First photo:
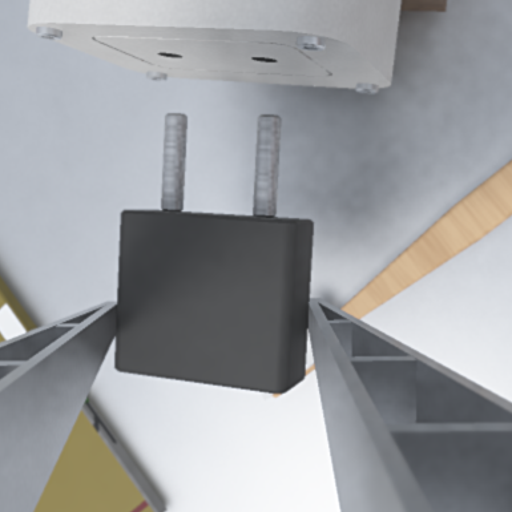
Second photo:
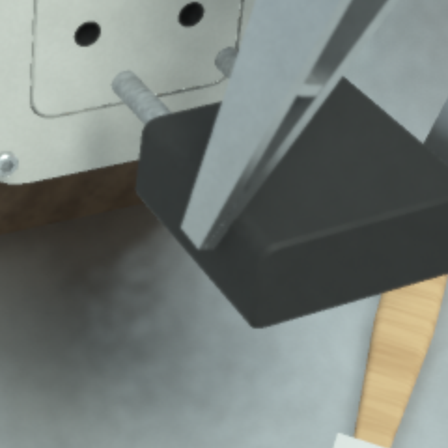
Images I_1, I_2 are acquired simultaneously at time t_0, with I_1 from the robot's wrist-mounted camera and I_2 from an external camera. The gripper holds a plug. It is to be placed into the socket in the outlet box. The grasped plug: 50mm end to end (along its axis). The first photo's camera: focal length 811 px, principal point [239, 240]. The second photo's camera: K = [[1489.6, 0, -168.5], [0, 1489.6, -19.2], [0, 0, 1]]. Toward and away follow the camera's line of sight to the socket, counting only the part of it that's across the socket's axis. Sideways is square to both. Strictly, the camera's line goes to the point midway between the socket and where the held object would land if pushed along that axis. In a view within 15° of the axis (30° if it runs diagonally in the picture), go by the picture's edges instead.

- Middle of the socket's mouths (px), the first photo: [216, 57]
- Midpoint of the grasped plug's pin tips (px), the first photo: [222, 114]
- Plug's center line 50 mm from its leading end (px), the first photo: [209, 375]
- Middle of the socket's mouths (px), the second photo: [139, 24]
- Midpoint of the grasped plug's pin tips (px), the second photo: [173, 68]
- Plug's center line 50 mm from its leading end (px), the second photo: [368, 261]
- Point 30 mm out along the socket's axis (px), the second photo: [232, 120]
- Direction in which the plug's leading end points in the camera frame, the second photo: [-0.34, -0.47, 0.81]
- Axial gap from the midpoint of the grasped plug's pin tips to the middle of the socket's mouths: 10.1 mm
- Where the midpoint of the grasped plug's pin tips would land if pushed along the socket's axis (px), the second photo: [145, 37]
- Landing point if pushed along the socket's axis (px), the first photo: [227, 60]
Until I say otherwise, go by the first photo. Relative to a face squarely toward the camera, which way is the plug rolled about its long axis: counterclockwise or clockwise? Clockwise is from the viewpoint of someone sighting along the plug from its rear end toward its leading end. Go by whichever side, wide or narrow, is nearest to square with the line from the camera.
Counterclockwise
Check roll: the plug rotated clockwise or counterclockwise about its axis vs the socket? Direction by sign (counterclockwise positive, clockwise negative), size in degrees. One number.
0
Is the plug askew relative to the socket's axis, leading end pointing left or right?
Left
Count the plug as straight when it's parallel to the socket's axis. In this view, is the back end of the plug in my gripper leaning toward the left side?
No
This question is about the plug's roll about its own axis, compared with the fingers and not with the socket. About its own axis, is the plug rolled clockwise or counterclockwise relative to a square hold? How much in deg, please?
Counterclockwise, 19°
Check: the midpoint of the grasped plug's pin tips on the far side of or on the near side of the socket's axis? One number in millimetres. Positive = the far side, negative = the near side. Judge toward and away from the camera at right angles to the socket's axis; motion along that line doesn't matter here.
2.2
